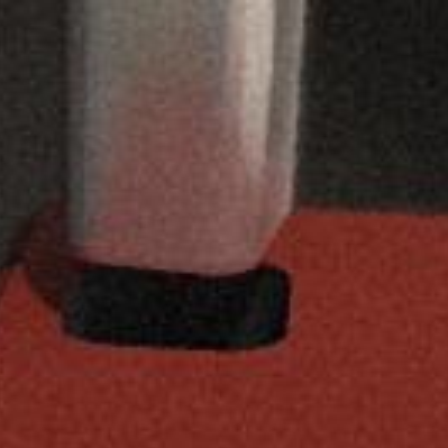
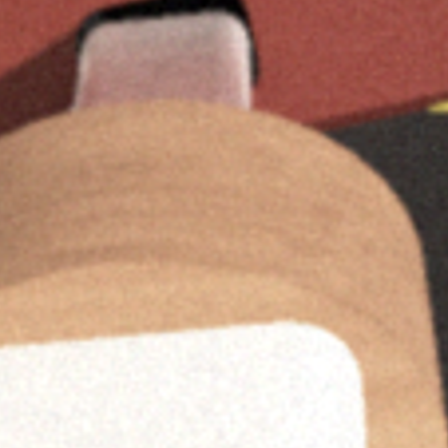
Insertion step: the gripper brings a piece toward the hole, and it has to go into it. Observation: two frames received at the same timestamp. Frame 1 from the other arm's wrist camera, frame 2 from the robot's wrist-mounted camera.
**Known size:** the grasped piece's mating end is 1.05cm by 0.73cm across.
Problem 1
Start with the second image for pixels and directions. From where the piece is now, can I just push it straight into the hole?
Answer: Not yet. Twist the piece 7° anticlockwise, as seen from its back end. Then guide it straight in.
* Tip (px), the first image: (179,231)
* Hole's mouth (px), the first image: (179,299)
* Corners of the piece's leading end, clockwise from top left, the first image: (116,188), (292,206), (249,279), (53,258)
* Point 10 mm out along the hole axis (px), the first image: (184,7)
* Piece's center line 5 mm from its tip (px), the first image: (183,85)
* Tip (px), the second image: (167,71)
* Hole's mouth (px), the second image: (167,56)
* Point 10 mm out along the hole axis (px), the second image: (164,118)
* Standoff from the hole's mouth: 2.5 mm
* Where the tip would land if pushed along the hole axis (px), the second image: (168,56)
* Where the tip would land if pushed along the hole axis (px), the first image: (177,299)
